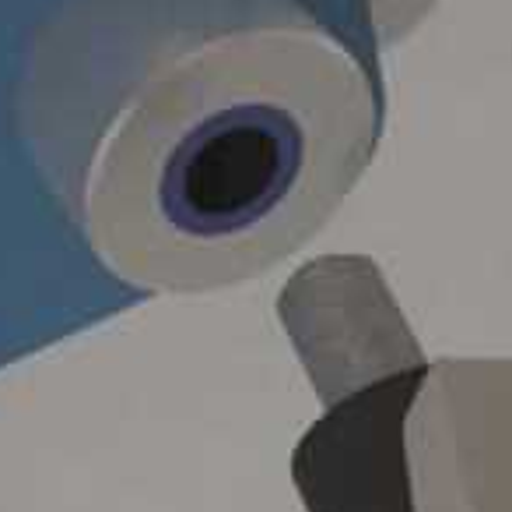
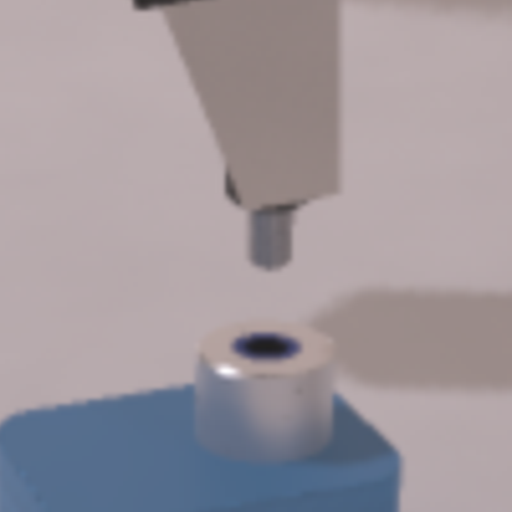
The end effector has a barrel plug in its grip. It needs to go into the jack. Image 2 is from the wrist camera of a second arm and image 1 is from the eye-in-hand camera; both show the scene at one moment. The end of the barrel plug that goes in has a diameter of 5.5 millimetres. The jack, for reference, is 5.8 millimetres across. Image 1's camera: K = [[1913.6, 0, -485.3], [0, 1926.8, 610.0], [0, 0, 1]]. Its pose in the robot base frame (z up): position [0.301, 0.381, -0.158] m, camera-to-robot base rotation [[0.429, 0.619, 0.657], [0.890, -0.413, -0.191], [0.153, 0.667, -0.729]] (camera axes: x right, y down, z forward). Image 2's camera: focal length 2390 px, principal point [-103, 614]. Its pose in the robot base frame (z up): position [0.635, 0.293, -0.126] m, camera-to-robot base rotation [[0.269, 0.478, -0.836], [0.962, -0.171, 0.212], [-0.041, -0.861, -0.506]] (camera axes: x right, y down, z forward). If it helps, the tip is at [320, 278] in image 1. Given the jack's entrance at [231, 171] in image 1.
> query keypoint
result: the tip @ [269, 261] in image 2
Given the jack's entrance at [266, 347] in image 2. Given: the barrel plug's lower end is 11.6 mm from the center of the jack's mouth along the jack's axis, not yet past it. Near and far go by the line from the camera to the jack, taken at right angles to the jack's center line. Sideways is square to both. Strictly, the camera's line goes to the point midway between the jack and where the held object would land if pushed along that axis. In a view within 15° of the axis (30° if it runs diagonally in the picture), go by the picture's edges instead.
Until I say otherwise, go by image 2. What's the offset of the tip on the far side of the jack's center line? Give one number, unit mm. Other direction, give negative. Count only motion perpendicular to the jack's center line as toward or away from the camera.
-0.1

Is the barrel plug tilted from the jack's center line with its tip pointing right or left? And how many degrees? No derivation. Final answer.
right, 1°

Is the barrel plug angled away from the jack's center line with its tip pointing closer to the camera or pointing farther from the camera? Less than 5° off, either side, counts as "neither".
farther

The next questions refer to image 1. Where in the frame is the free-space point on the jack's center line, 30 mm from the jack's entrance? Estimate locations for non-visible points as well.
[497, 486]

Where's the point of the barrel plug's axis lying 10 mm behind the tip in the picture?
[392, 419]

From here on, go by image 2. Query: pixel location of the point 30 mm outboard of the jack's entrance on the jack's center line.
[275, 118]

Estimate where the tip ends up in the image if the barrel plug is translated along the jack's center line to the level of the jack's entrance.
[266, 347]

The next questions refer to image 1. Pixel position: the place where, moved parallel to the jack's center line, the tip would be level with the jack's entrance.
[230, 172]
